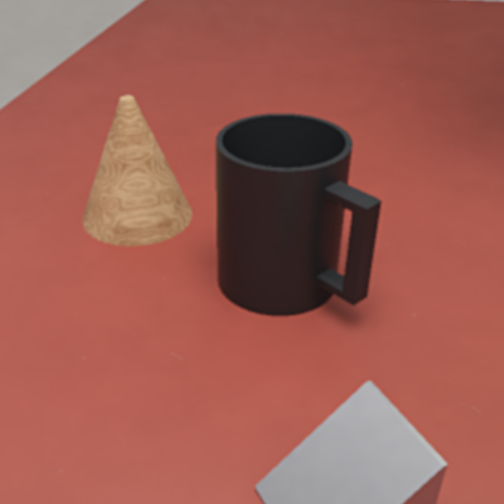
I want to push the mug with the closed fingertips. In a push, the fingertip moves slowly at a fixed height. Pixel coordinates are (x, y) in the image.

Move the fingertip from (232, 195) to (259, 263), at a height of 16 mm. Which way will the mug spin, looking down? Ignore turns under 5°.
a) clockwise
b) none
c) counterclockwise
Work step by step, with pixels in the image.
In the image, it goes mostly down.
The center of mass is at (286, 227). Projected to the push's height, it's at (284, 262).
The push's line passes left of the center of mass.
Pushing down, left of the center of mass, turns it counterclockwise.
Answer: c
